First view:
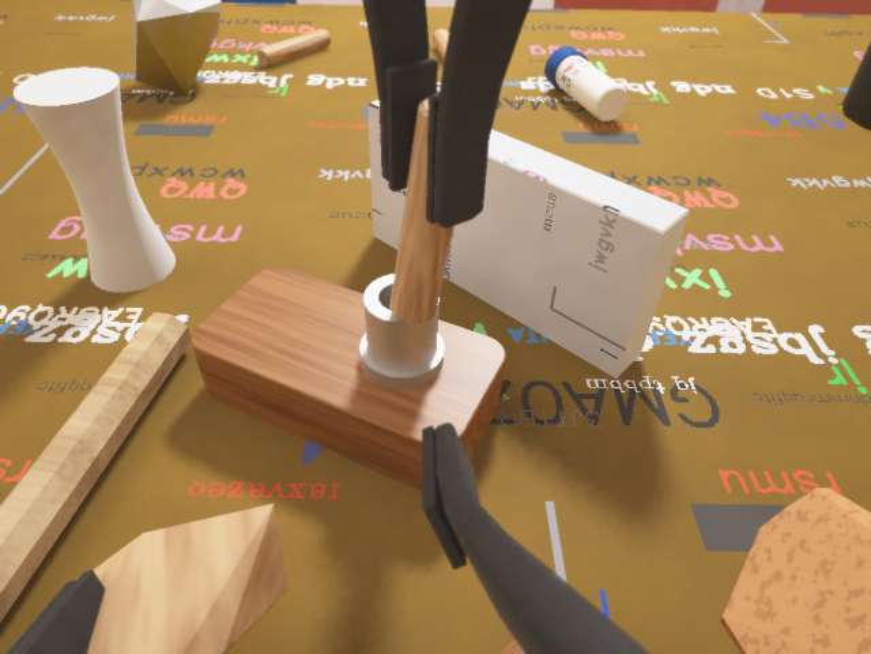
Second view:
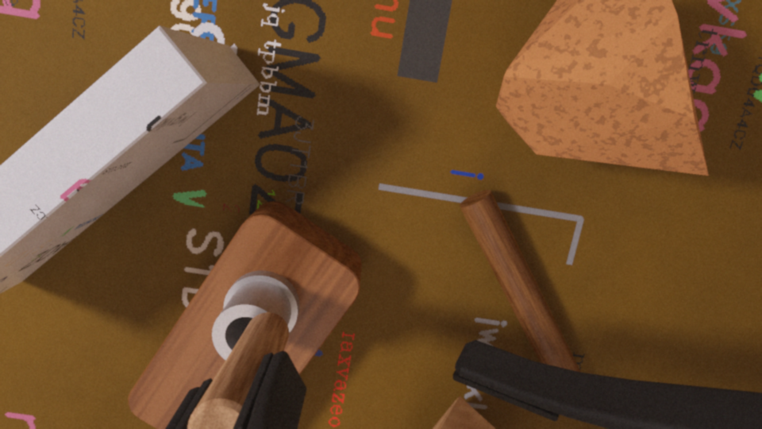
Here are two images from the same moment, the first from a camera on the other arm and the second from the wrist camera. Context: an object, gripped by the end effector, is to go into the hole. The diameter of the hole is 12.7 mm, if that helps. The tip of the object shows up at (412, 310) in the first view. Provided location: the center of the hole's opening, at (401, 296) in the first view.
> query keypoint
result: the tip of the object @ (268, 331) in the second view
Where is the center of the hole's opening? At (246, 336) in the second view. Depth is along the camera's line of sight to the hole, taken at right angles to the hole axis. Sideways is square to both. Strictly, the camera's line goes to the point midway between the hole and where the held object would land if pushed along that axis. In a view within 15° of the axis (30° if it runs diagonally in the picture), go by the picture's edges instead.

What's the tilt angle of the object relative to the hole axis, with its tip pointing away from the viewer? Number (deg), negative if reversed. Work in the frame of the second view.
+7
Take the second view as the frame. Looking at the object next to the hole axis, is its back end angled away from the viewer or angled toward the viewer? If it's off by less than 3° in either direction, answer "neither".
toward
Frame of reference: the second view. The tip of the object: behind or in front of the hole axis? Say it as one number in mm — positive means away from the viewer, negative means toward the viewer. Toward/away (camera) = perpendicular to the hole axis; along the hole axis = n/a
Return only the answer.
-4.9
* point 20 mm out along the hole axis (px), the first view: (400, 234)
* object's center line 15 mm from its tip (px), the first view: (420, 265)
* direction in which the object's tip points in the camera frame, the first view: [-0.15, 0.72, 0.68]
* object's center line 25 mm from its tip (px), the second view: (251, 365)
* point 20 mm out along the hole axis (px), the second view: (227, 372)
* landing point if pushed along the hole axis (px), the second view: (269, 330)
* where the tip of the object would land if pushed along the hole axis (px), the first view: (412, 312)
